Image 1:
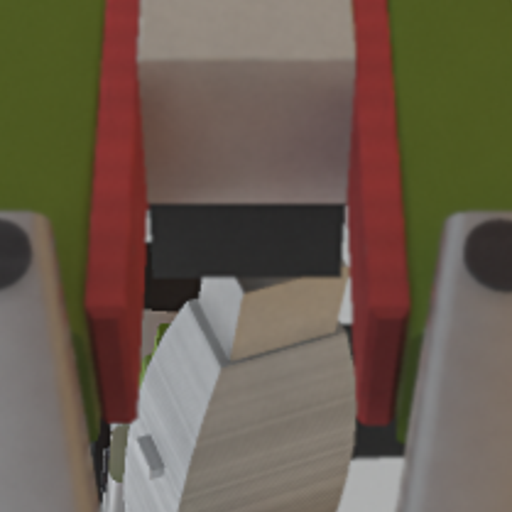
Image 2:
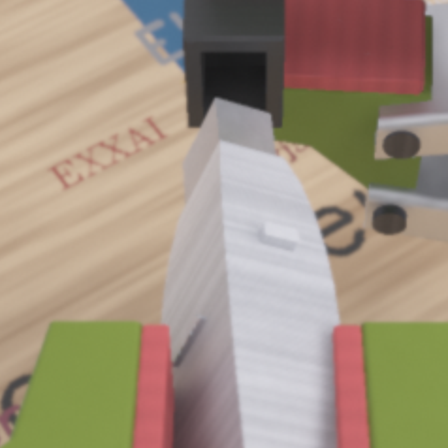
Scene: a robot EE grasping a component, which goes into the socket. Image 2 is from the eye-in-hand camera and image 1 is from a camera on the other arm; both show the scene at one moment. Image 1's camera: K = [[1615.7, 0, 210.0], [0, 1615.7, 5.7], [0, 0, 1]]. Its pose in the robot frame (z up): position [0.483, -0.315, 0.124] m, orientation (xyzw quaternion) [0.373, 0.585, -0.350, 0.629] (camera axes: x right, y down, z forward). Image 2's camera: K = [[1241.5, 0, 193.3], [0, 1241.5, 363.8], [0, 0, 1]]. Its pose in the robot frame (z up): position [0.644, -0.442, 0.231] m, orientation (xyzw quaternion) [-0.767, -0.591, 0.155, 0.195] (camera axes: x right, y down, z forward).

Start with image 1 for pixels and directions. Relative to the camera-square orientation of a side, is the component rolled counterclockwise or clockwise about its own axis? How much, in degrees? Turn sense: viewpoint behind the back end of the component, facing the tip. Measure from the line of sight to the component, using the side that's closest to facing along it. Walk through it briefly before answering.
Across its tip, its midline runs from (228, 264) to (330, 238)
Square to the camera, that would run from (224, 239) to (336, 263)
So it's rolled about 34° clockwise
Answer: clockwise, 34°

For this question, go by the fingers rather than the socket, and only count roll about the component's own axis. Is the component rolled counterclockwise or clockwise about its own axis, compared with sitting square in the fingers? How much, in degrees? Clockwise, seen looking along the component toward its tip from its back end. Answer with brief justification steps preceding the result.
Across its tip, its midline runs from (228, 264) to (330, 238)
Square in the fingers, that would run from (223, 246) to (336, 255)
So it's rolled about 24° clockwise
Answer: clockwise, 24°

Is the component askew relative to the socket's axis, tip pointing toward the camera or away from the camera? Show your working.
Tip at (280, 251)
30 mm back along its center line: (234, 469)
If it were straight, that would be at (275, 447)
The difference has a component of 24.0 px toward the camera
At about 9.89 px/mm, that's 24.0 / 9.89 = 2.4 mm
Its back end leans asin(2.4 / 30) = 5° that way, so its tip points away from the camera
Answer: away

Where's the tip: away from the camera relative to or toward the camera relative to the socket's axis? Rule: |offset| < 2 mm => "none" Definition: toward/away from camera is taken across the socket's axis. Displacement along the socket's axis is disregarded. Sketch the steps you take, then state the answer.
Image 1: tip at (280, 251), socket at (246, 222)
Image 2: tip at (225, 136), socket at (234, 86)
Let g be the gap along the axis, d the offset away from image 1's camera, and s the offset to the right in image 1
s ≈ 2.6 mm
In image 1 it looks 2.2 mm out along the axis: 0.61 g - 0.79 d + 0.01 s = 2.2
In image 2 it looks -0.9 mm across the axis (right is positive): -1.0 d + 0.04 s = -0.9
Solving: g = 4.9 mm, d = 1.0 mm
Answer: none

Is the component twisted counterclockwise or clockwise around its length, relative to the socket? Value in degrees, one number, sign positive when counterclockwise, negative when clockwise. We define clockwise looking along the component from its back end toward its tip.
-24

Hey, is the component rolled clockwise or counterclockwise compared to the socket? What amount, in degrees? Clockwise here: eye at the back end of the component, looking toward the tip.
clockwise, 24°

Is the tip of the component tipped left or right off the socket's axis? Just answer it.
right

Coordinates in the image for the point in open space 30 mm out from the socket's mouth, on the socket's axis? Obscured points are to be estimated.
(247, 429)

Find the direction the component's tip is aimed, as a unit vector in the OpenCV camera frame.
[0.11, -0.76, -0.64]

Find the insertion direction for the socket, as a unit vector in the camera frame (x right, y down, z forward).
[-0.02, -0.71, -0.70]

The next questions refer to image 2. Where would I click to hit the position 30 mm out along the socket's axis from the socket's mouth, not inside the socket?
(230, 315)

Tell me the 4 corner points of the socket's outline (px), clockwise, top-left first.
(200, 52), (267, 51), (266, 118), (203, 119)

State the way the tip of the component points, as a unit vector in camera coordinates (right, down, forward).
[-0.04, -0.78, 0.63]

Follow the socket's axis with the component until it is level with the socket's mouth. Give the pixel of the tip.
(226, 103)

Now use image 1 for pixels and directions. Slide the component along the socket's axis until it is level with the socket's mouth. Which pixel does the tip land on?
(280, 213)

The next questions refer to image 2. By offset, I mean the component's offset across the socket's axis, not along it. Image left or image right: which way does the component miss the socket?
Image left

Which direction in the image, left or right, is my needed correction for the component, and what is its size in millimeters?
Right, 0.8 mm

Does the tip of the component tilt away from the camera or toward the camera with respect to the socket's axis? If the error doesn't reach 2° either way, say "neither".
away
